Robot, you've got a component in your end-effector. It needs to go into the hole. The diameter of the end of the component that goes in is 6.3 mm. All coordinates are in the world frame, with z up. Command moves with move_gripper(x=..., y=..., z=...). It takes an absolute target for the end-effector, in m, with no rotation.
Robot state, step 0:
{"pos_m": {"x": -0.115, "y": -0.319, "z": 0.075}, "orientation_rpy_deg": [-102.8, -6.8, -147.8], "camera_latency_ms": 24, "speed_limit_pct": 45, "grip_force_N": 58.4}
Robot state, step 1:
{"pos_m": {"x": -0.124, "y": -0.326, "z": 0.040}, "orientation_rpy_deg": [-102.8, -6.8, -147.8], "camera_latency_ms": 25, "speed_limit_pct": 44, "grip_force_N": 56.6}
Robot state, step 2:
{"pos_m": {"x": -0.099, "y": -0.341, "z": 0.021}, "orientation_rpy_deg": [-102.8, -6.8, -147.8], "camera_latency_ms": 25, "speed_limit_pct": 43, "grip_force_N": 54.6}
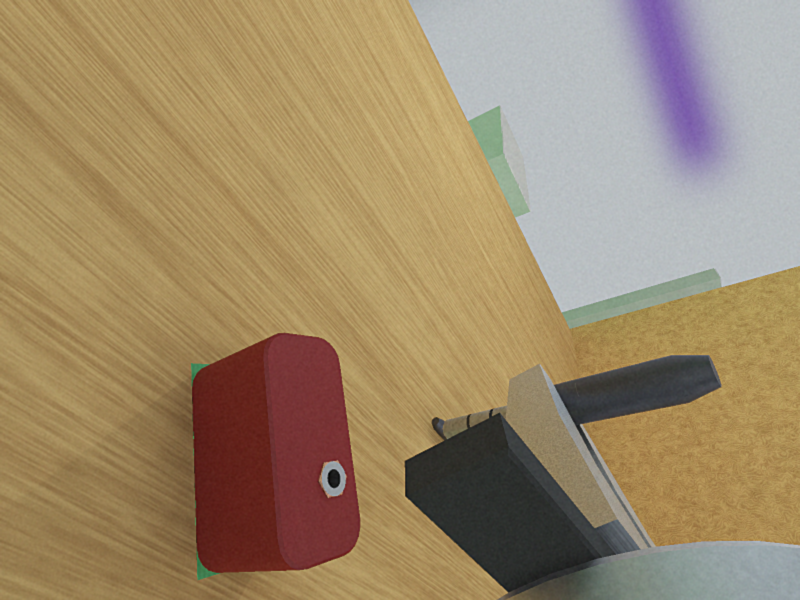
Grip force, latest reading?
54.6 N
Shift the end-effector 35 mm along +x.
move_gripper(x=-0.064, y=-0.341, z=0.021)
